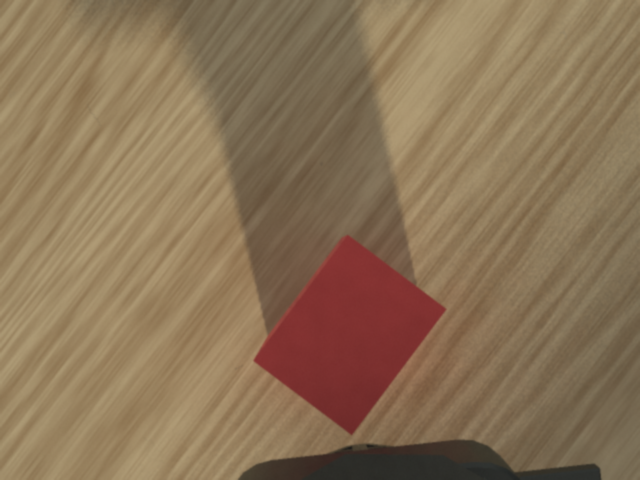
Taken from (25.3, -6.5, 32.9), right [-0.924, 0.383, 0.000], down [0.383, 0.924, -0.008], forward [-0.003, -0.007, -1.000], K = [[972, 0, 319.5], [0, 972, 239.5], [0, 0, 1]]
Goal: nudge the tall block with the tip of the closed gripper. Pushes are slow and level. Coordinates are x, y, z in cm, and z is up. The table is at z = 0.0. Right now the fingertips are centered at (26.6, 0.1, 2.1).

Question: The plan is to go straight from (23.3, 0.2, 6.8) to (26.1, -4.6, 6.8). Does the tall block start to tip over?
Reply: Yes.
